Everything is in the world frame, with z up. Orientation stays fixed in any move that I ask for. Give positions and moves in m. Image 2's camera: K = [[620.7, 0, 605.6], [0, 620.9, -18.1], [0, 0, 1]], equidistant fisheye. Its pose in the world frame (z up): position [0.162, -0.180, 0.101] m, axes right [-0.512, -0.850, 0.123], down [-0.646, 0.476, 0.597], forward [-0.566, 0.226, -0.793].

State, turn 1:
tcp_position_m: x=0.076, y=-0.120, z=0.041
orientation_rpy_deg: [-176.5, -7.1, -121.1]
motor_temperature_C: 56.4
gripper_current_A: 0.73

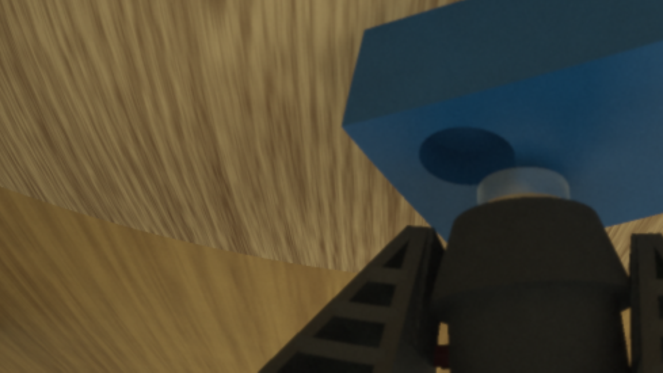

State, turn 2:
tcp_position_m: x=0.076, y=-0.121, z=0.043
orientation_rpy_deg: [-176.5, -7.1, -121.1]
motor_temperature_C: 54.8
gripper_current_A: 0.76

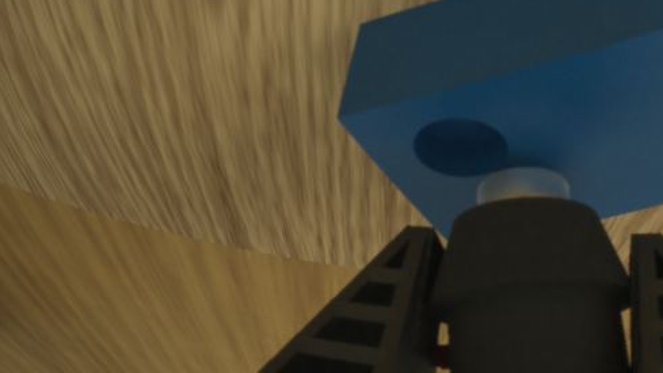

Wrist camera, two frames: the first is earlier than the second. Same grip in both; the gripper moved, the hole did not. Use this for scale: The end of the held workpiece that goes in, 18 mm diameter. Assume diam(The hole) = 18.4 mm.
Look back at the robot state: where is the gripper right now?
x=0.076, y=-0.121, z=0.043
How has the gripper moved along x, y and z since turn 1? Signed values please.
x=0.000, y=-0.001, z=0.002
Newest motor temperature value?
54.8 C
